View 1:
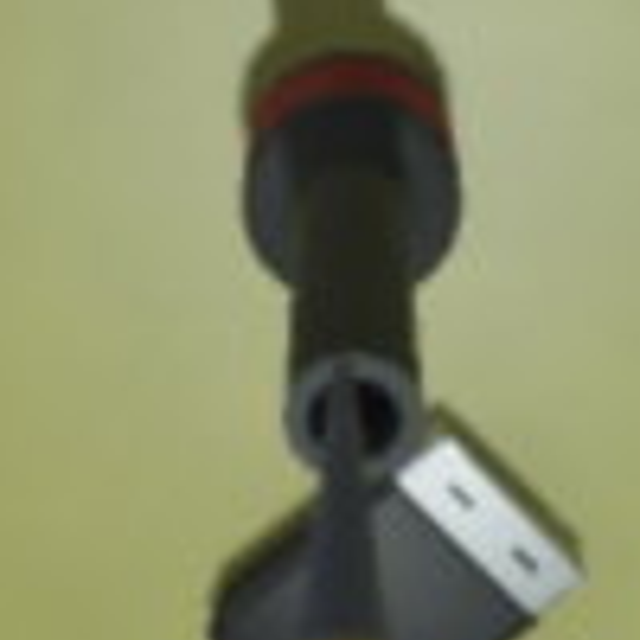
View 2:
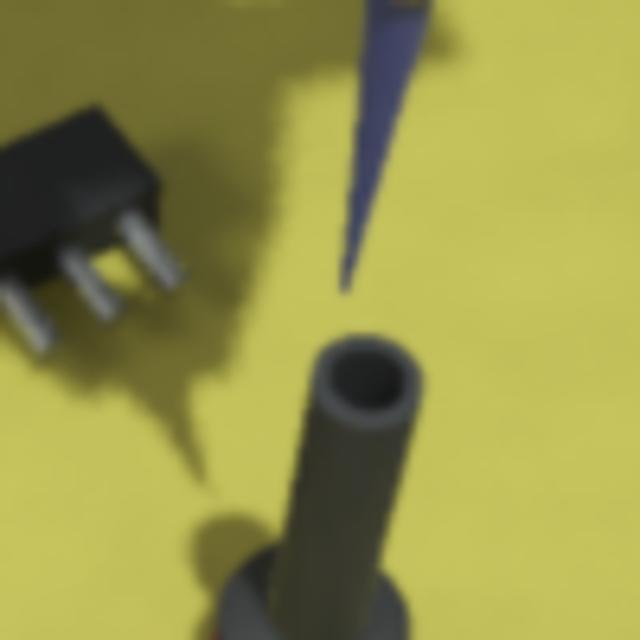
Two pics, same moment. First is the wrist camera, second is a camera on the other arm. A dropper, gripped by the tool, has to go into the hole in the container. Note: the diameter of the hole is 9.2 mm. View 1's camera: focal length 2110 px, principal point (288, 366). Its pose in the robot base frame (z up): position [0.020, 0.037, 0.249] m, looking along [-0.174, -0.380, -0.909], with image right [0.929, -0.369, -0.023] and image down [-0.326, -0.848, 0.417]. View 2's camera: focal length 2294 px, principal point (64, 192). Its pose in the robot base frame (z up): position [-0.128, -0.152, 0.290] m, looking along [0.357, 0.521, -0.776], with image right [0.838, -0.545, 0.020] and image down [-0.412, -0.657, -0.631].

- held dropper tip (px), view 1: (342, 364)
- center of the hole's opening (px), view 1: (354, 420)
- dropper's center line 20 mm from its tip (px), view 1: (342, 465)
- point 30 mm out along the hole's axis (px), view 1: (355, 581)
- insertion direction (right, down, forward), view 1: [0.02, -0.42, 0.91]
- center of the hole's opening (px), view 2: (367, 379)
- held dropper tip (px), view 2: (343, 290)
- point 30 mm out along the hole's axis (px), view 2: (402, 220)
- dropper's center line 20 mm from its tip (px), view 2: (364, 182)
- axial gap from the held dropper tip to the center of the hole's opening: 6.2 mm
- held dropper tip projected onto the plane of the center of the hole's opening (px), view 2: (337, 321)
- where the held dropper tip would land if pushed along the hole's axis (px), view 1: (342, 337)
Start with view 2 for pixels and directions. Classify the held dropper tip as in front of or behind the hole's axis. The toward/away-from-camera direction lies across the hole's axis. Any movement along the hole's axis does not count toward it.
behind
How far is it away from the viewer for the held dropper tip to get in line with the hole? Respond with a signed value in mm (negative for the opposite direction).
-7.4
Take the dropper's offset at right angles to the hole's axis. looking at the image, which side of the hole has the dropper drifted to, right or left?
left
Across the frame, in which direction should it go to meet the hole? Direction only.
right
